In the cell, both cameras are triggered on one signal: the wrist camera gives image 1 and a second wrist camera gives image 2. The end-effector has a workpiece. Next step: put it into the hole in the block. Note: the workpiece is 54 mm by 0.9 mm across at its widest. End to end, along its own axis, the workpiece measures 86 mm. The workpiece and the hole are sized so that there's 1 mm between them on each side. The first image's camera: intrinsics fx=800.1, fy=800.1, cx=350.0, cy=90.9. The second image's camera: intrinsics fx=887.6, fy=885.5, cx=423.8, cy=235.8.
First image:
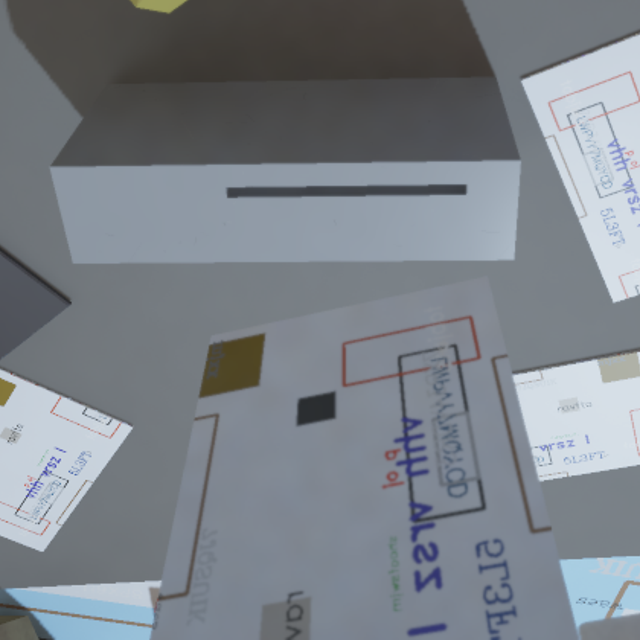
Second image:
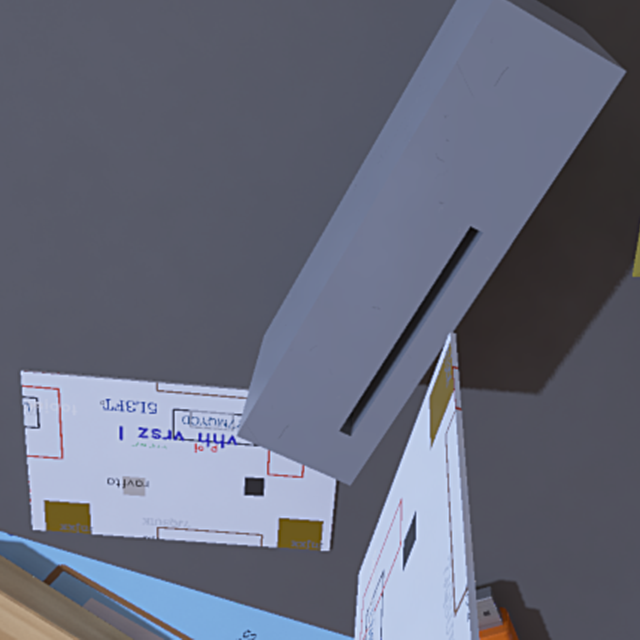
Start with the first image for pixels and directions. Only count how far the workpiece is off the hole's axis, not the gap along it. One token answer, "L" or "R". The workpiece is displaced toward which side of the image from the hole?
R

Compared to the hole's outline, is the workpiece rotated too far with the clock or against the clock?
against

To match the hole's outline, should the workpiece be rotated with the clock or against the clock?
with

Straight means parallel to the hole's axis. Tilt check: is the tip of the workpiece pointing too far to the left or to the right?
left

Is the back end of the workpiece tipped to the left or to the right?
right
